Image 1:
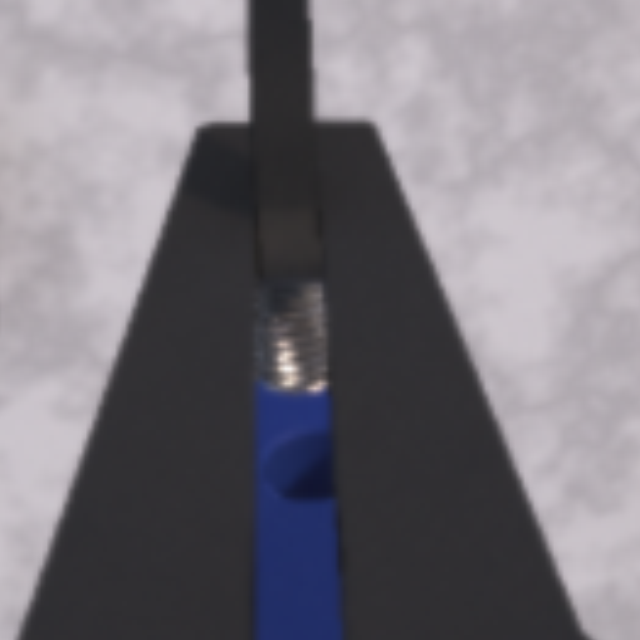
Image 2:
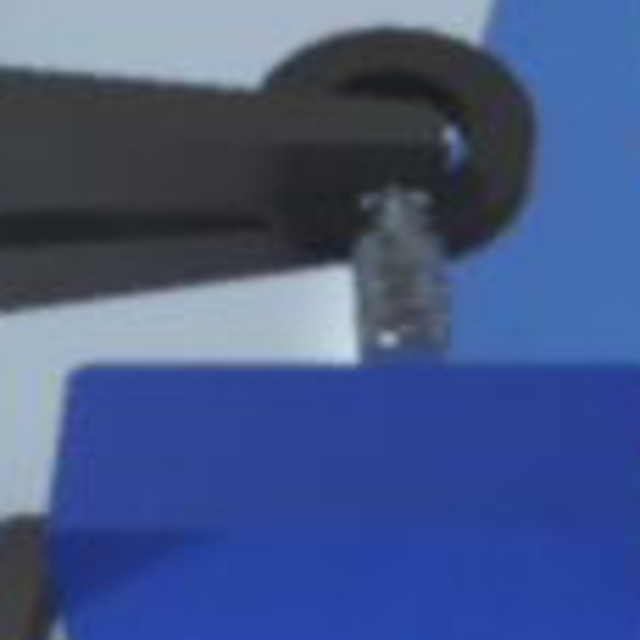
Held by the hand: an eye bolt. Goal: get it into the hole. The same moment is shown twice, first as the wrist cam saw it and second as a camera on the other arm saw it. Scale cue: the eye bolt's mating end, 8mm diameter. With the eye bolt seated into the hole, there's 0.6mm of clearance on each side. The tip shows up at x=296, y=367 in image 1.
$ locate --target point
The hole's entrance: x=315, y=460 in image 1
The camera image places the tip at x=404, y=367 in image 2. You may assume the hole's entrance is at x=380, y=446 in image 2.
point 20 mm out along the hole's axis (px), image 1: x=287, y=266
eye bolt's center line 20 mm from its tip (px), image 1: x=287, y=169
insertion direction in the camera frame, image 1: [0.13, 0.91, 0.39]
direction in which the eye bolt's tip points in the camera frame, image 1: [0.05, 0.90, 0.42]
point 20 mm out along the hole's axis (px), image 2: x=378, y=260
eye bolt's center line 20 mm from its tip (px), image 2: x=392, y=182
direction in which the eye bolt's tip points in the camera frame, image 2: [0.04, 0.81, -0.59]
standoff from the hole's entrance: 8.5 mm
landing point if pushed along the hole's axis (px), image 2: x=406, y=450
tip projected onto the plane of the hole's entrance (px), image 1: x=308, y=446
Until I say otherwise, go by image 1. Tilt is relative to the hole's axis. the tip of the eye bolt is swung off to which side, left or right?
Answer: left
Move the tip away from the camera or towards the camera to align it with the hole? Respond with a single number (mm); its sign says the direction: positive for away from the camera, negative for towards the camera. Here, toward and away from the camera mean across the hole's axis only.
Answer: -2.1
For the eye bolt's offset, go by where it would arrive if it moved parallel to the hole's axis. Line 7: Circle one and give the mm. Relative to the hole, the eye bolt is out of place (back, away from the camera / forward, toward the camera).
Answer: Back, away from the camera, 2.1 mm
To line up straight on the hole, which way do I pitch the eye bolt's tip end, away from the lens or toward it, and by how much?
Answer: Toward the lens, 3°
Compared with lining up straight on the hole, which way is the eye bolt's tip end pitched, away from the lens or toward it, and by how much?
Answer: Away from the lens, 3°
